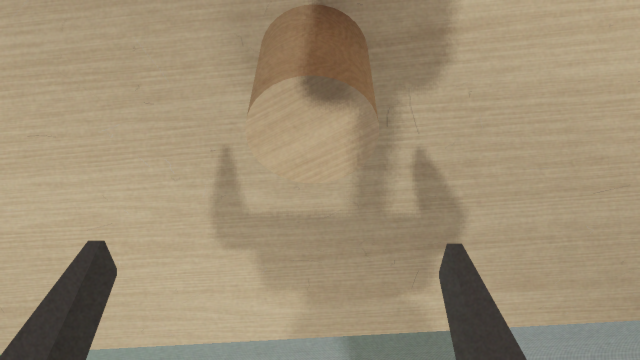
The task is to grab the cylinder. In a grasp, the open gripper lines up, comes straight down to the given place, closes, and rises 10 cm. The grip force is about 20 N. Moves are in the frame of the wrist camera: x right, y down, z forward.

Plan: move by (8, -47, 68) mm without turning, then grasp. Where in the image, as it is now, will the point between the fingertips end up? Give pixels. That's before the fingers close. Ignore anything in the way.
(313, 105)

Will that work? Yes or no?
Yes

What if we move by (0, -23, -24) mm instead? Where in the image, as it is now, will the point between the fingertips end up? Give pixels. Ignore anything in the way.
(266, 157)

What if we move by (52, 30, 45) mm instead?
(444, 324)

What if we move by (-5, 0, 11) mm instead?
(260, 249)

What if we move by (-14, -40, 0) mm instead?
(219, 93)

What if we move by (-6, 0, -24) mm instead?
(232, 276)

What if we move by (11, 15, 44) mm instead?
(322, 279)

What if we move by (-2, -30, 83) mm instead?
(290, 152)

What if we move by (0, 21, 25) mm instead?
(284, 315)
